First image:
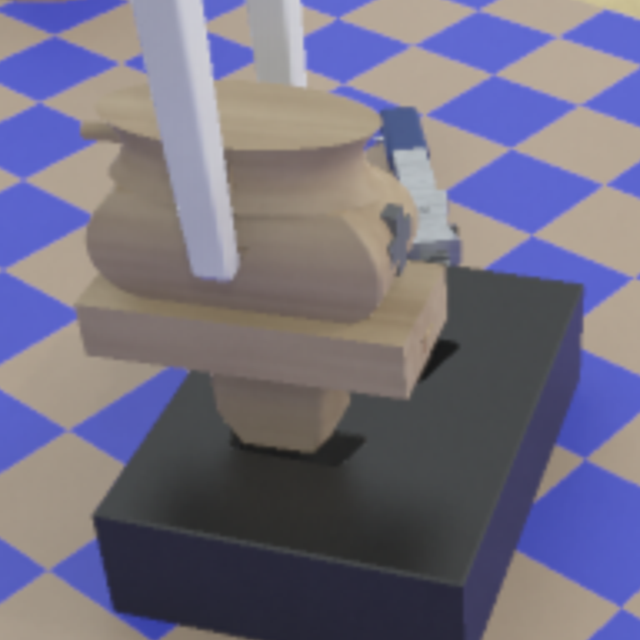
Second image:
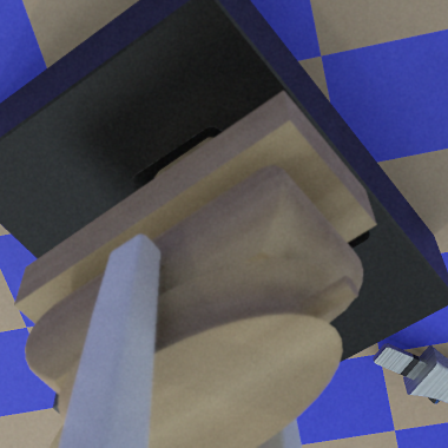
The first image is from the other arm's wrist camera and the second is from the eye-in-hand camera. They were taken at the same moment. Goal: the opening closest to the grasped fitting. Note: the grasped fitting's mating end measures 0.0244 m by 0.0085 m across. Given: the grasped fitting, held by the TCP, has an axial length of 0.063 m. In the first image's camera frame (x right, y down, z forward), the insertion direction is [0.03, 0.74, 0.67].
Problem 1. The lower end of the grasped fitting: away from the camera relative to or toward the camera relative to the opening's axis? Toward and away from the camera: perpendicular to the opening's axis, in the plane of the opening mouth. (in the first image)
away
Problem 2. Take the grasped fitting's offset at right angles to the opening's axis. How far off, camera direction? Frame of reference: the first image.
0.9 mm too far from the camera.
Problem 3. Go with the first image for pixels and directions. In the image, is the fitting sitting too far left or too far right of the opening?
Left
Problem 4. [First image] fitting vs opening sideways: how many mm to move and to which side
1.8 mm, right
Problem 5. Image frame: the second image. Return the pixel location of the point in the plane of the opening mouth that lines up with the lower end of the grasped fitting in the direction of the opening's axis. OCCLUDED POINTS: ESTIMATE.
(192, 163)
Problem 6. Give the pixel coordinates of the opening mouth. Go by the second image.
(184, 168)
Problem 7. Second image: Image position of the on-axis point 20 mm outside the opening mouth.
(180, 228)
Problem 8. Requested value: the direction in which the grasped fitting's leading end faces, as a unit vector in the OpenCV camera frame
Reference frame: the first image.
[0.05, 0.75, 0.66]
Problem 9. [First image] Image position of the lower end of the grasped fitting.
(282, 437)
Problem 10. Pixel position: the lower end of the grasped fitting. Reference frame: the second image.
(192, 164)
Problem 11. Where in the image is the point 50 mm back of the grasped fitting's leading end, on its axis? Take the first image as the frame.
(246, 190)
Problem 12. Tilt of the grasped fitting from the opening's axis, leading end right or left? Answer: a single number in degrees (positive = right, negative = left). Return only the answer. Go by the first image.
1
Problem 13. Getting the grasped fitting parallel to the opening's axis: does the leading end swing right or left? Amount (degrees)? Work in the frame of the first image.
left, 1°
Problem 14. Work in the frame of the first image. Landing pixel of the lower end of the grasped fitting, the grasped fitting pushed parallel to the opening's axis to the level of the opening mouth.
(282, 439)
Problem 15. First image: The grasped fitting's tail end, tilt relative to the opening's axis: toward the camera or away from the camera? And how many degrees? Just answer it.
away, 1°
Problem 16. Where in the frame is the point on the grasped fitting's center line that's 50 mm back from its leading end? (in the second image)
(188, 341)
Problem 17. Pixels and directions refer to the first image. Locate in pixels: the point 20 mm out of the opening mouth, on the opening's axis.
(282, 349)
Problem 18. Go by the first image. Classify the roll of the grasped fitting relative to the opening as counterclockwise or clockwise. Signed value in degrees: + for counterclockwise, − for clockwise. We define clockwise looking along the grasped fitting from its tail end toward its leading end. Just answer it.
1
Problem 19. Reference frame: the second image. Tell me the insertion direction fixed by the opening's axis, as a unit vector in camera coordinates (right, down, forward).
[0.02, -0.47, 0.88]
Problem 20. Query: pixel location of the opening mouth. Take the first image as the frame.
(292, 440)
